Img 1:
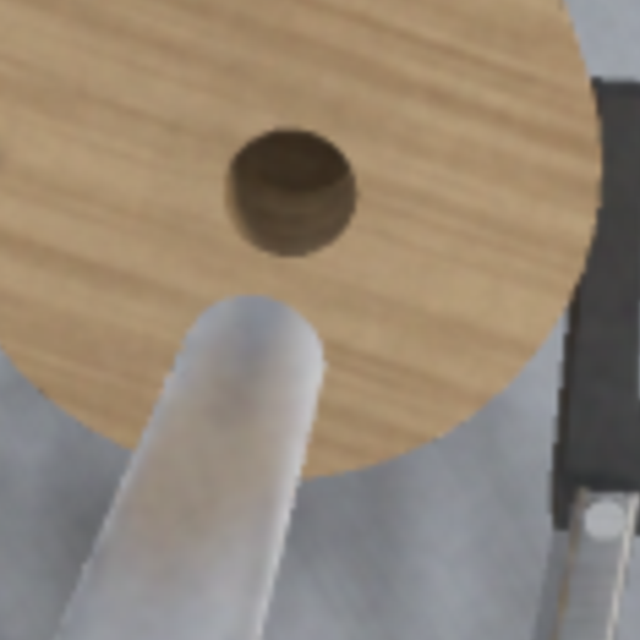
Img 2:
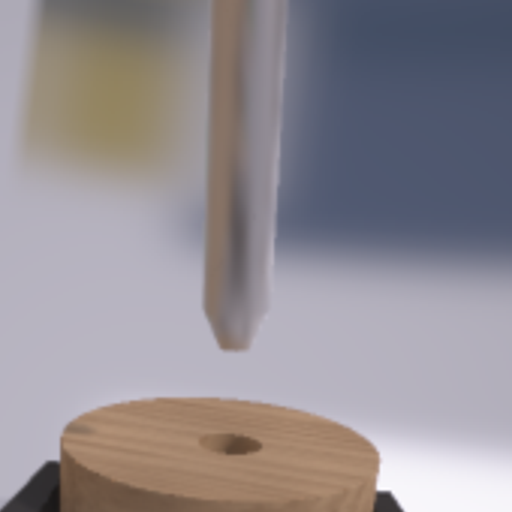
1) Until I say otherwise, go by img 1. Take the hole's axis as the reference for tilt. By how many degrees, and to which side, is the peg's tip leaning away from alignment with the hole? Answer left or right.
2.5 degrees, right
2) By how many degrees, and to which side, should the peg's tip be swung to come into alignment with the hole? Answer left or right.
2.5 degrees, left
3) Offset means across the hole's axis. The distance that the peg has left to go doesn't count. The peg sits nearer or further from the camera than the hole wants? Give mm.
Further, 7.3 mm.
